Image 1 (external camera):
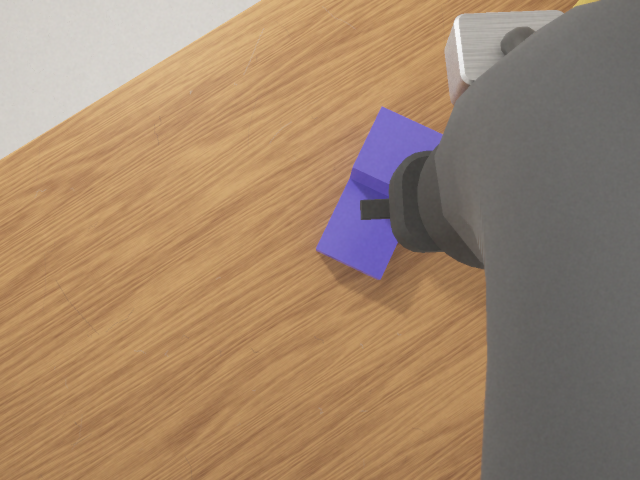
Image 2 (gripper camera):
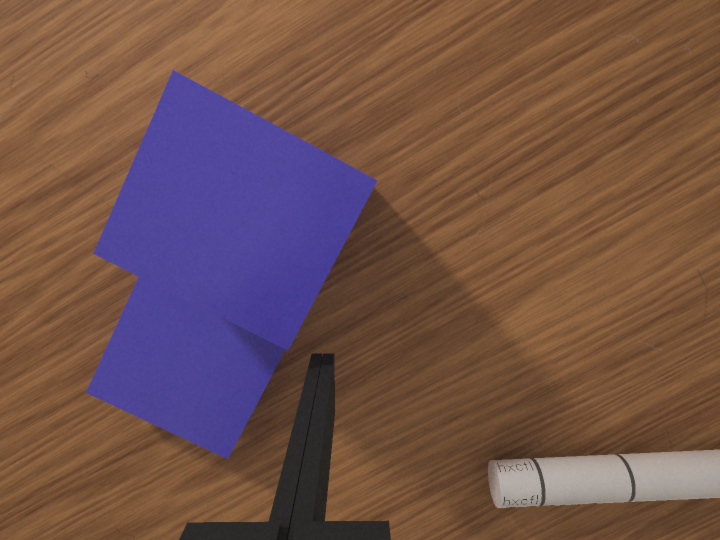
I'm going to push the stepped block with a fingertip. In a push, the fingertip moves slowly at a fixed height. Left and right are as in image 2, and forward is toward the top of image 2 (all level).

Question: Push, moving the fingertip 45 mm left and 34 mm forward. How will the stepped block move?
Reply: It slides along with almost no turn.
